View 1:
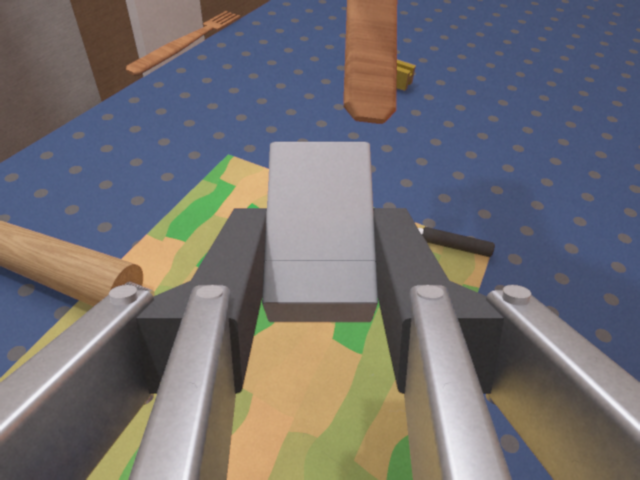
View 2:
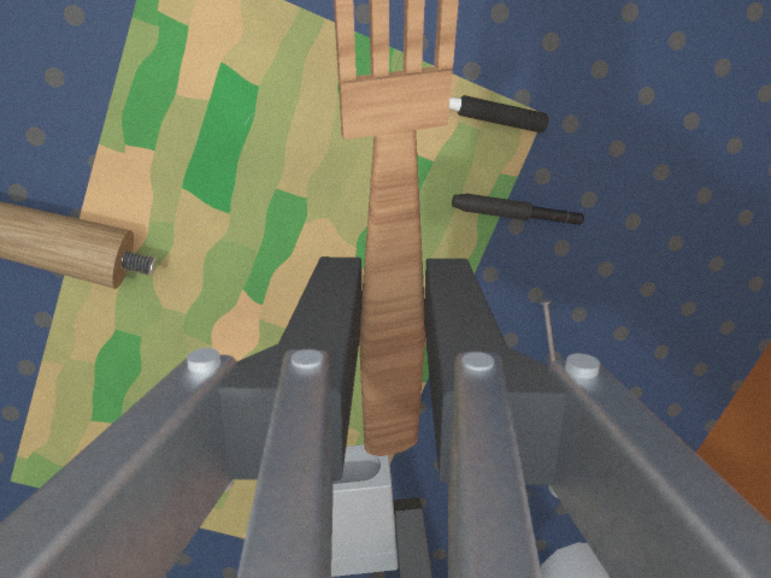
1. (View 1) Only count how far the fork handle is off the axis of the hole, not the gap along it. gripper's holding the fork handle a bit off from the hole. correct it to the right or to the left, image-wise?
to the left

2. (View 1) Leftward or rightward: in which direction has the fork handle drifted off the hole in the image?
Rightward

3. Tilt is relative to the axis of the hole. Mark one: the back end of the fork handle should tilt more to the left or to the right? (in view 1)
left

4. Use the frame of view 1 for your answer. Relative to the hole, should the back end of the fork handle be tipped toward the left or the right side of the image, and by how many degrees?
Toward the left side, 3 degrees

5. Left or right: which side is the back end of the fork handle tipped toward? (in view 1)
Right

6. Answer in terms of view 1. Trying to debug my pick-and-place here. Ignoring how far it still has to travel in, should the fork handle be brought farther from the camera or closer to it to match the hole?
Farther

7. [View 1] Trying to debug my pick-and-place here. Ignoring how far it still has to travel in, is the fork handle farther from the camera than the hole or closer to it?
Closer

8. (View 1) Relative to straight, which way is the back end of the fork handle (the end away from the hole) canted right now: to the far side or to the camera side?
Camera side

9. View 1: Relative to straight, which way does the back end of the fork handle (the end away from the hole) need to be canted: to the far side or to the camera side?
Far side
